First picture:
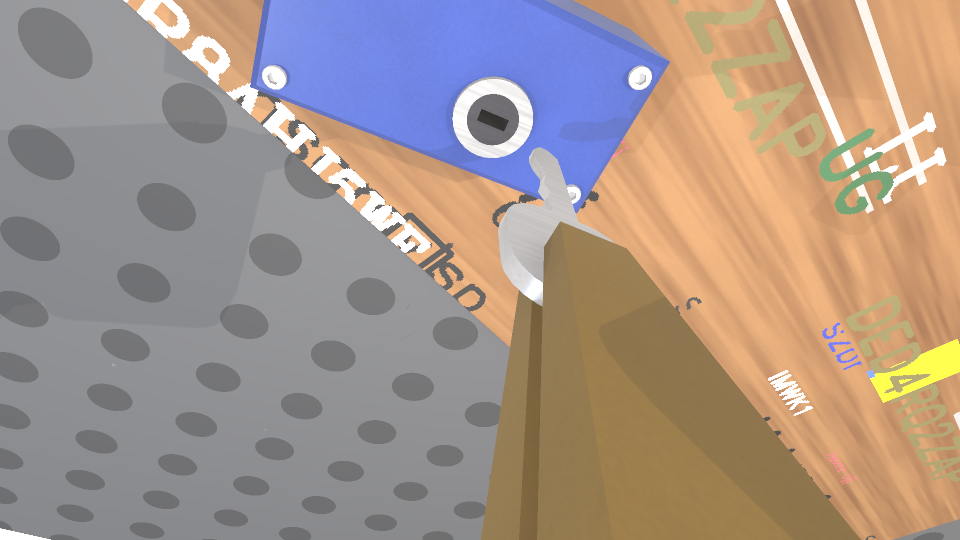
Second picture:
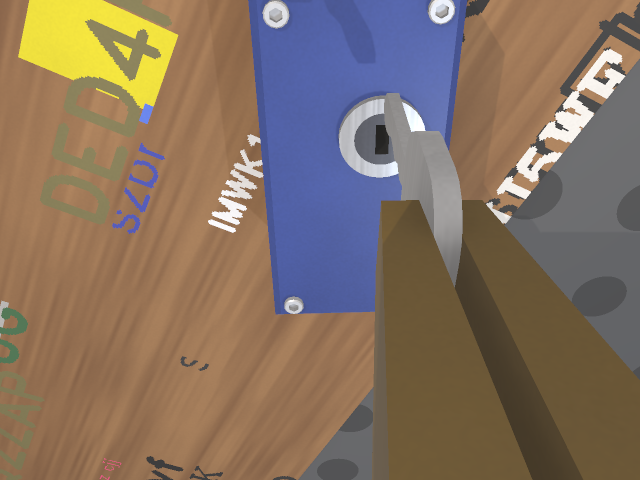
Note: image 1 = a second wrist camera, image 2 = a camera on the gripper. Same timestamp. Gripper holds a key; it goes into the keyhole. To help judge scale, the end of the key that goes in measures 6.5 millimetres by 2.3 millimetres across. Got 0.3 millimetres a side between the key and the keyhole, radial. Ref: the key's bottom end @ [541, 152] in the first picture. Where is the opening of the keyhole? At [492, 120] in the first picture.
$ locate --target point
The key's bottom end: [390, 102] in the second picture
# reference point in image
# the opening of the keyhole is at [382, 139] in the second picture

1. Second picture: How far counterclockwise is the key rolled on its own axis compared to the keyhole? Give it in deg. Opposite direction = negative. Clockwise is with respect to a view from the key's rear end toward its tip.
-1

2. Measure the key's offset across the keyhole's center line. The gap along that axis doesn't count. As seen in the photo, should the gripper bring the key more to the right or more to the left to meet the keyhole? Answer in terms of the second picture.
It should bring it more to the left.

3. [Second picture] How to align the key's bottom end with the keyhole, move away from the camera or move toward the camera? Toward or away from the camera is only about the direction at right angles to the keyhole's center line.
away

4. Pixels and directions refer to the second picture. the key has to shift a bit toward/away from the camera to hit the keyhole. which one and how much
away, 12 mm
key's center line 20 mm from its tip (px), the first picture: [552, 193]
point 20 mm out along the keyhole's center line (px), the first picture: [496, 154]
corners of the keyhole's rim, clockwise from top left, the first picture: [481, 108], [509, 120], [503, 131], [476, 120]
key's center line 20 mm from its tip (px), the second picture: [402, 149]
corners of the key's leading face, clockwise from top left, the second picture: [384, 98], [396, 98], [395, 107], [383, 107]
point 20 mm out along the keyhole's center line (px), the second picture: [392, 186]
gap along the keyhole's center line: 8 mm
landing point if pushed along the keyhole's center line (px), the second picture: [385, 87]
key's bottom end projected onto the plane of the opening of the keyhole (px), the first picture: [537, 140]
